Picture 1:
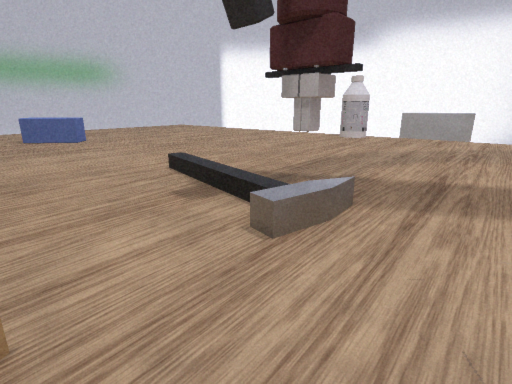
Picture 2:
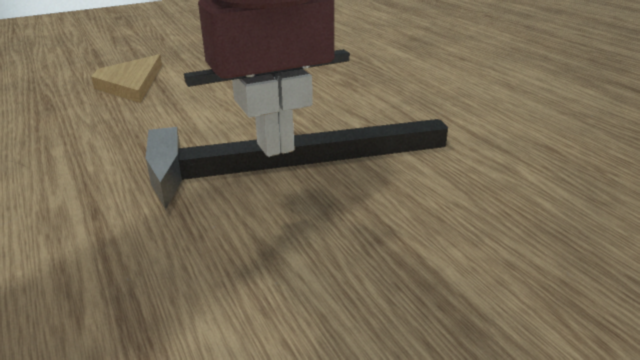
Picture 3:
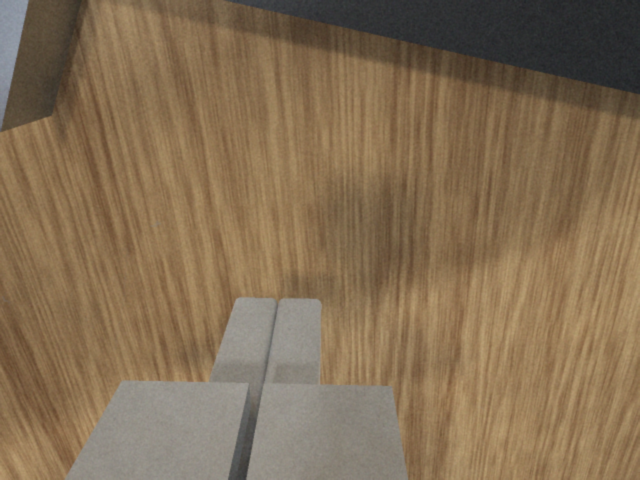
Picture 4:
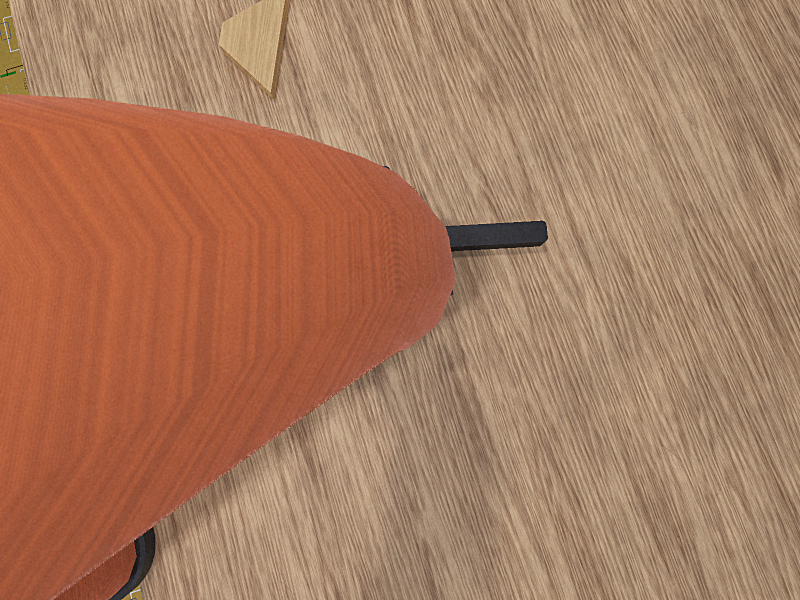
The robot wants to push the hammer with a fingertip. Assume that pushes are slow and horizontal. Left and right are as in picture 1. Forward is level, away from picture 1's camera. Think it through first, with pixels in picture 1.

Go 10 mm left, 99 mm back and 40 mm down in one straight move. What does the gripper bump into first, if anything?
Path of the gripper's tip: [306, 130] to [312, 199]
Height above the table: 51 mm to 12 mm
After 83 mm, a finger hits the hammer at [313, 180].
Answer: The hammer
